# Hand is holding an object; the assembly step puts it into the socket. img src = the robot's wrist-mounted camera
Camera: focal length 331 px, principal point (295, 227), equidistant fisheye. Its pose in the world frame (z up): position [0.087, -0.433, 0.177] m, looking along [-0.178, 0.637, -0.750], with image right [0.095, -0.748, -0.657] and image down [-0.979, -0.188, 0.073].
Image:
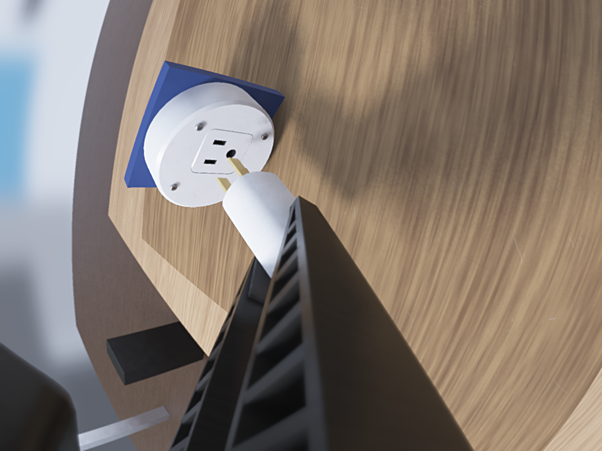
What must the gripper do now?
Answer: Twist the object 3° counterclockwise, as seen from its tail end. Then guide it straight in.

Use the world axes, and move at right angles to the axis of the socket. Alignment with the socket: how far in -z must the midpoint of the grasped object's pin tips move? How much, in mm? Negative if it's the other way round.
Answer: +0.2

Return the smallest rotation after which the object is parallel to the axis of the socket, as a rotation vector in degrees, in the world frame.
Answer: [0, 0, 0]

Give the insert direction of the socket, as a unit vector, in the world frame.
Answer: [0.57, 0.82, 0.00]

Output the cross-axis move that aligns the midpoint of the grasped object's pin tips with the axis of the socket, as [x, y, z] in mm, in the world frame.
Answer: [0.0, 0.0, -0.2]

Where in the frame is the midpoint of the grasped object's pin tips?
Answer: (234, 169)

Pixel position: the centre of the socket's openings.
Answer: (222, 153)

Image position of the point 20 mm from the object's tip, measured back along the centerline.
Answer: (253, 195)

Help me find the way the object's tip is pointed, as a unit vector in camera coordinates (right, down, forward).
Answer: [-0.56, -0.71, 0.42]

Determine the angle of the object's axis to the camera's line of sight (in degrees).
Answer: 51

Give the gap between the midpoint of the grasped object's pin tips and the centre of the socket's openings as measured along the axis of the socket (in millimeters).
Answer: 14.6

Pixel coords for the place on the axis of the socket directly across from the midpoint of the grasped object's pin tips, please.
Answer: (234, 169)

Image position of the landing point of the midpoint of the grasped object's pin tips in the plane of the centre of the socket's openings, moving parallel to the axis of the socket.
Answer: (222, 153)
